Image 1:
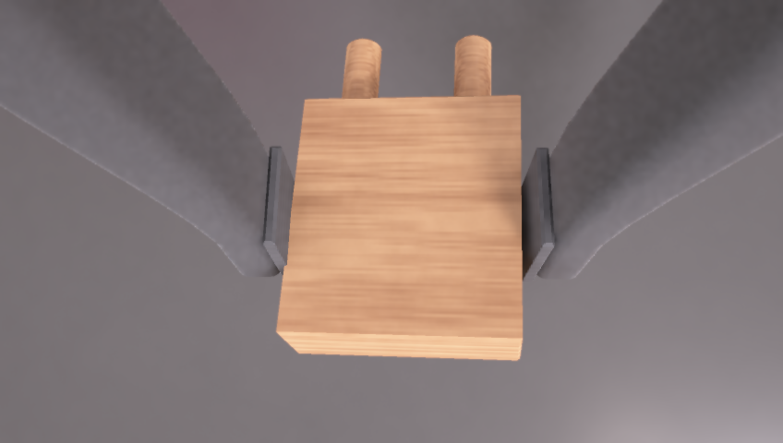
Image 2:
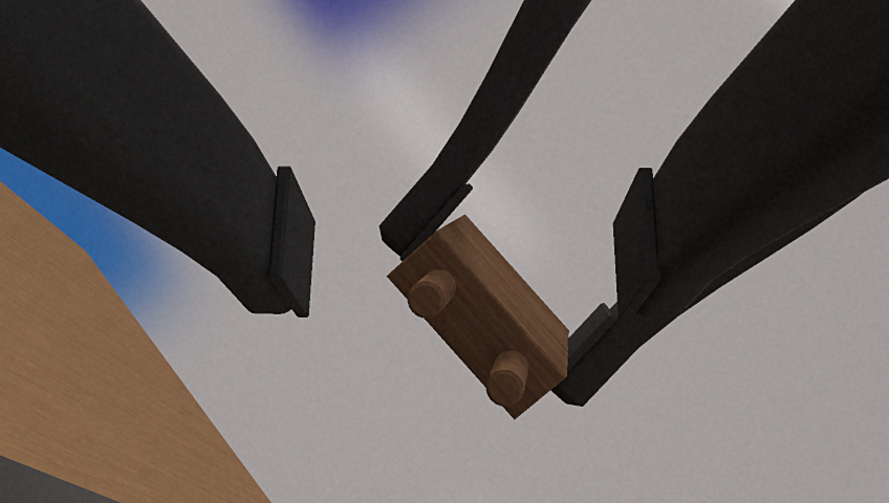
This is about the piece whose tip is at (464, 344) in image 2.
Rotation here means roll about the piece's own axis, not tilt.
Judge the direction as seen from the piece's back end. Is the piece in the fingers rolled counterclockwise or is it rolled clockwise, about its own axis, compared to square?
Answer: counterclockwise

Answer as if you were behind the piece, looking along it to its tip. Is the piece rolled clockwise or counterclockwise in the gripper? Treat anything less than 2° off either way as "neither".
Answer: counterclockwise

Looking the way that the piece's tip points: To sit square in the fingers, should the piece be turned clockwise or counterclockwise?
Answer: clockwise

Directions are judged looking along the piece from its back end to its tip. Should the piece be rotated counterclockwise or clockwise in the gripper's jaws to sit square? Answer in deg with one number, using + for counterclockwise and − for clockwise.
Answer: -6
